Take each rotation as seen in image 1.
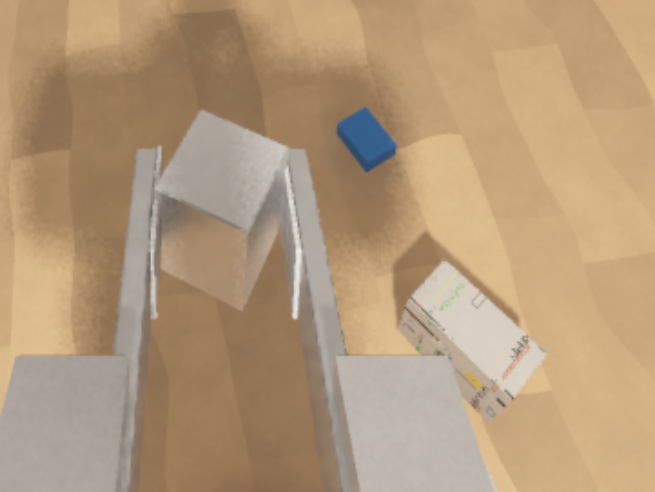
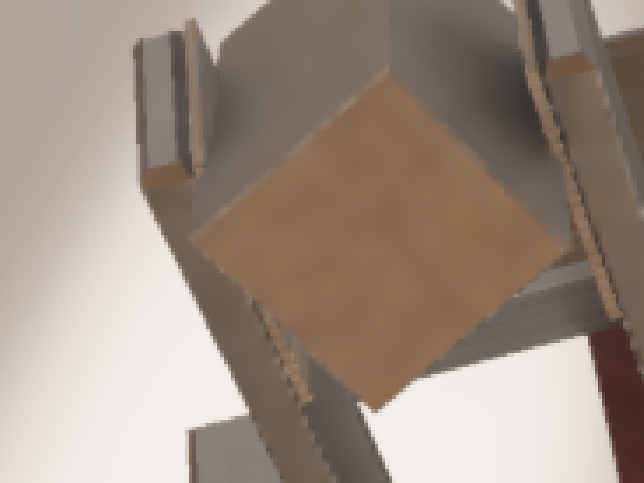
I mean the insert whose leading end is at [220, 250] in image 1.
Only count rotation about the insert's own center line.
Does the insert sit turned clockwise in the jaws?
Yes
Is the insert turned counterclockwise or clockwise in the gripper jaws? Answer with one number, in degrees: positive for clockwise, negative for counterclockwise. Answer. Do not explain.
27.0
